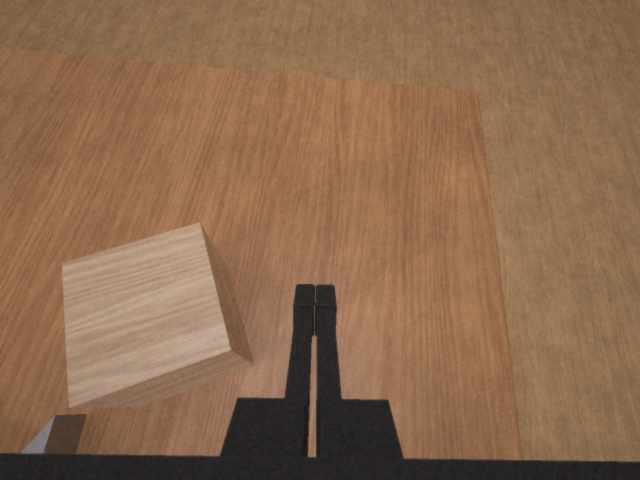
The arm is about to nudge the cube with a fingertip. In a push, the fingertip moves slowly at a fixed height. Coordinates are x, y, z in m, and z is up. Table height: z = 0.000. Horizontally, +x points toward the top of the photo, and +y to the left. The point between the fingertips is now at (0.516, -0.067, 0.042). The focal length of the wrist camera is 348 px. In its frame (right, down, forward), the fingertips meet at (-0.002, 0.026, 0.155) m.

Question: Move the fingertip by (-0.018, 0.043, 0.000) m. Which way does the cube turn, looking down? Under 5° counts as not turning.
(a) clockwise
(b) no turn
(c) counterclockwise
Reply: a
